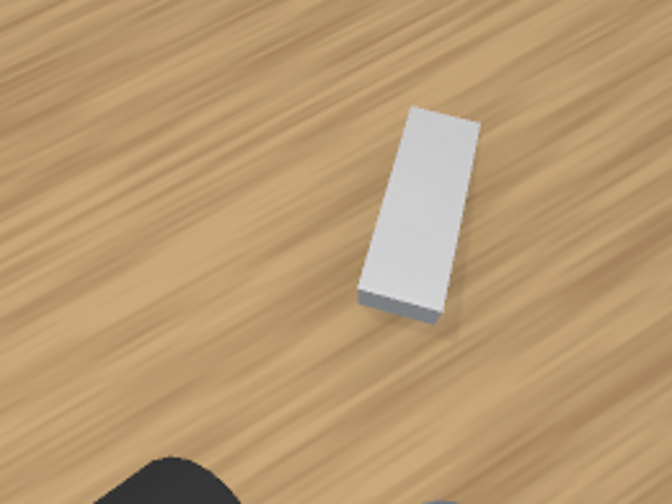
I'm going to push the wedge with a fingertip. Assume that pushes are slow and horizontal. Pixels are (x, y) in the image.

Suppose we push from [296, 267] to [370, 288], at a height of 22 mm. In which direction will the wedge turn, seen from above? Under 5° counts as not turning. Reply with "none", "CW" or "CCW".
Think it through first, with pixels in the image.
In the image, it goes mostly right.
The center of mass is at [416, 231]. Projected to the push's height, it's at [418, 222].
The push's line passes below the center of mass.
Pushing right, below the center of mass, turns it counterclockwise.
Answer: CCW
